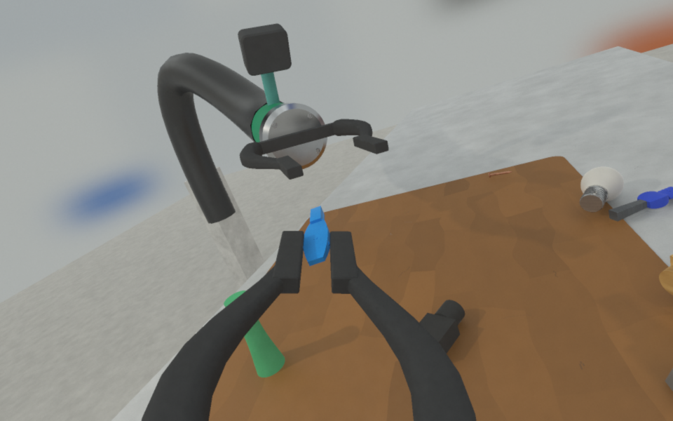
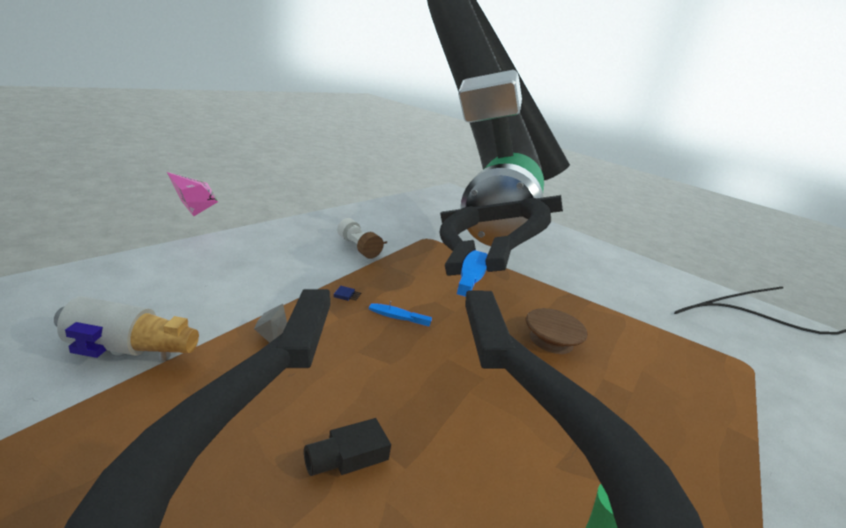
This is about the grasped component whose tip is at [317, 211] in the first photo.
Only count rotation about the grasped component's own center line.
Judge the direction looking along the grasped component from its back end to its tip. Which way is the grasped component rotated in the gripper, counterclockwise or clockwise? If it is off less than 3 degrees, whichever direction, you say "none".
counterclockwise
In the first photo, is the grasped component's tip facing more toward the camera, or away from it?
away
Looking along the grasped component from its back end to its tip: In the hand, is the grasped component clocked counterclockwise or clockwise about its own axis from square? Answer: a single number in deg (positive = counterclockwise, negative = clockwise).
22
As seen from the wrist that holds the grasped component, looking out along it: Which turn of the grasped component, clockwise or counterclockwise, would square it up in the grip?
clockwise
